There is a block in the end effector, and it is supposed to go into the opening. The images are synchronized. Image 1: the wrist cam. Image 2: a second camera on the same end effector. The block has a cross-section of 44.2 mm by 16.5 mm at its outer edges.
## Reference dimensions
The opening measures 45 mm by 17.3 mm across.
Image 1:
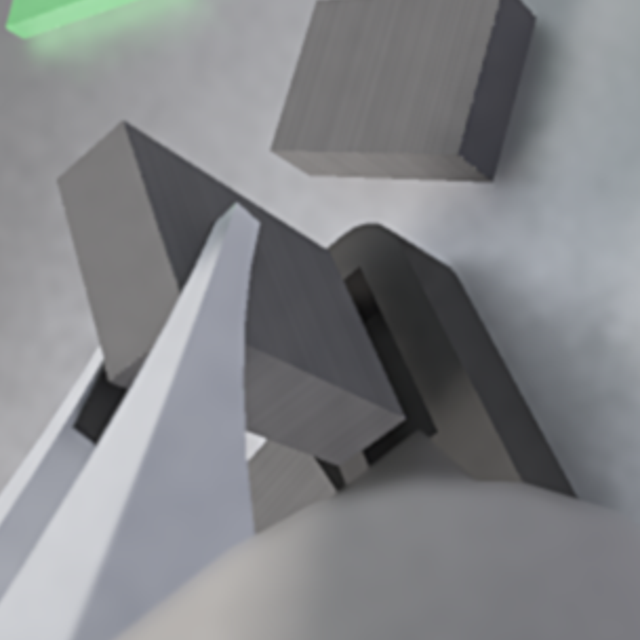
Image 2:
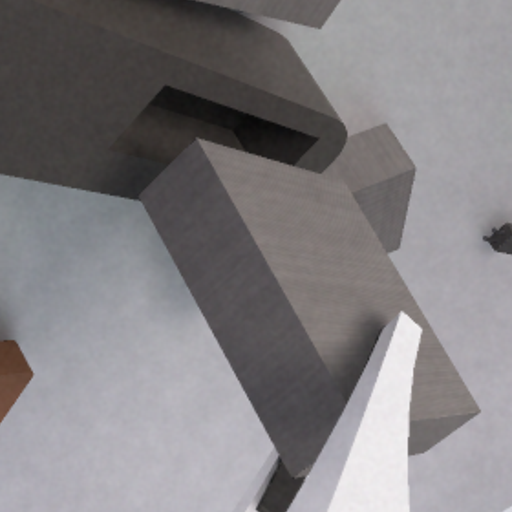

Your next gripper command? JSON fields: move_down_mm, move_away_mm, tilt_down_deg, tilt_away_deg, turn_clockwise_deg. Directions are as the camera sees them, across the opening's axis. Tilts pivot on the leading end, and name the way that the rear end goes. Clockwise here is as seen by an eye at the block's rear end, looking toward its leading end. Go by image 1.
{"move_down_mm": 0.2, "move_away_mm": 0.1, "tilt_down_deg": 2, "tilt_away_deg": 1, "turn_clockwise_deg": 0}
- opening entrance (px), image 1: (366, 368)
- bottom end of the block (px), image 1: (334, 353)
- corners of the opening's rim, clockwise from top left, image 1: (303, 312), (359, 265), (438, 432), (373, 480)
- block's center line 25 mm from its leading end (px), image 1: (256, 313)
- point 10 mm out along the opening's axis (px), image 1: (337, 355)
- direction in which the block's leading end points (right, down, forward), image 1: [0.52, 0.34, 0.78]
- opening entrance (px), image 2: (223, 143)
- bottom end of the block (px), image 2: (250, 187)
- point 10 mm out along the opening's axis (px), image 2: (247, 181)
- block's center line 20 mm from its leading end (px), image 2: (297, 268)
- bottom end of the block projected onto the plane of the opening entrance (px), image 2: (223, 144)
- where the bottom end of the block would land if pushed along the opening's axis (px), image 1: (367, 367)
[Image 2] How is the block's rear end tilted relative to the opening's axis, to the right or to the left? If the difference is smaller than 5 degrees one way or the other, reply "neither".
neither
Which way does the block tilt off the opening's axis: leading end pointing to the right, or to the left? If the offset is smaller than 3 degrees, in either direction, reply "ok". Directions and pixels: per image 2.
ok
